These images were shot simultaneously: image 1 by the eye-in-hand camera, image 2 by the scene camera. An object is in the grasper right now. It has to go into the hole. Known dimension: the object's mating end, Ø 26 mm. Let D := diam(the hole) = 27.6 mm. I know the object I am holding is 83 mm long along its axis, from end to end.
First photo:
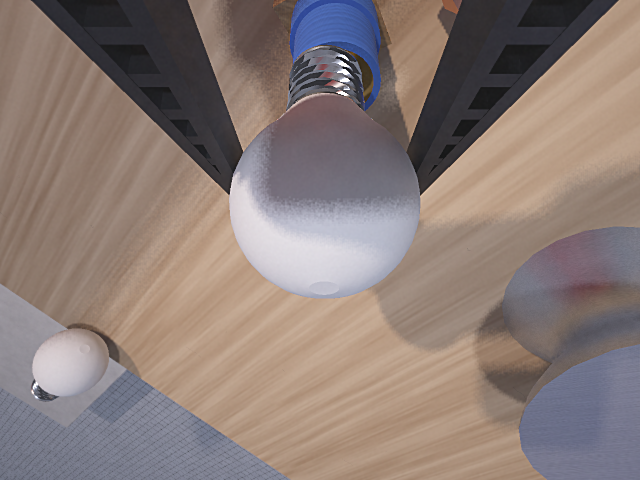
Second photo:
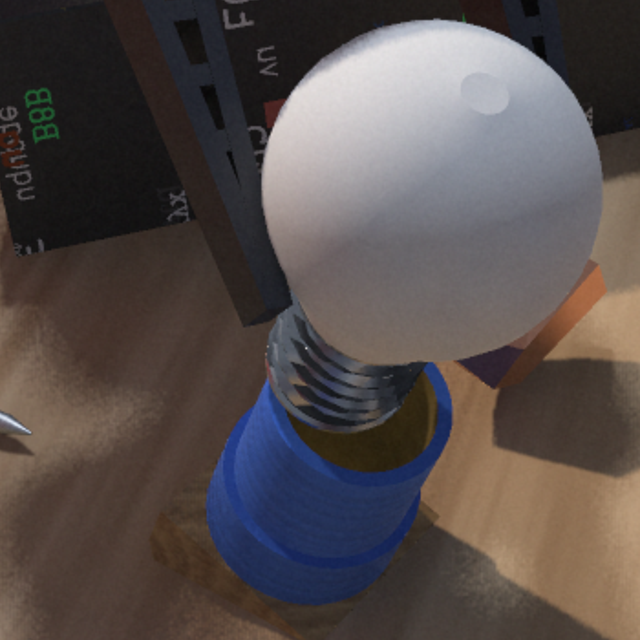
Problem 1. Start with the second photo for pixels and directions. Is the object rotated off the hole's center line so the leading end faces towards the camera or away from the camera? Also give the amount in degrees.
1.9° away
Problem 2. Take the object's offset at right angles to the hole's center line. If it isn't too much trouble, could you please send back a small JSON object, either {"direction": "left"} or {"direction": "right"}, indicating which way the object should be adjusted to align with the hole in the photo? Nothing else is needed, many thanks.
{"direction": "right"}
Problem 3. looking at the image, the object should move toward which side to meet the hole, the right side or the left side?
the right side
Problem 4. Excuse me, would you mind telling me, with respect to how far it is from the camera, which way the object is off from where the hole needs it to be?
Too far from the camera
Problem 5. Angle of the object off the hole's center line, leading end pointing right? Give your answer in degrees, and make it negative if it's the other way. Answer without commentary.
-1.3
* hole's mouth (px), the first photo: (336, 84)
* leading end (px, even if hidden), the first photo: (325, 76)
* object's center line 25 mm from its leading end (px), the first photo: (325, 125)
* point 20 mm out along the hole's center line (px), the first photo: (336, 119)
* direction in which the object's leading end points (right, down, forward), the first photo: [0.01, -0.84, 0.55]
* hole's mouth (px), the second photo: (361, 401)
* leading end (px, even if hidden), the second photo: (335, 370)
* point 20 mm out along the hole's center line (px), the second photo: (392, 340)
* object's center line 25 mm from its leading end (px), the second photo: (375, 297)
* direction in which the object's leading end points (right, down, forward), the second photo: [-0.33, 0.55, 0.77]
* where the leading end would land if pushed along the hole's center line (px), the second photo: (330, 379)
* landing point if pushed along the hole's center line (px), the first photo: (325, 71)
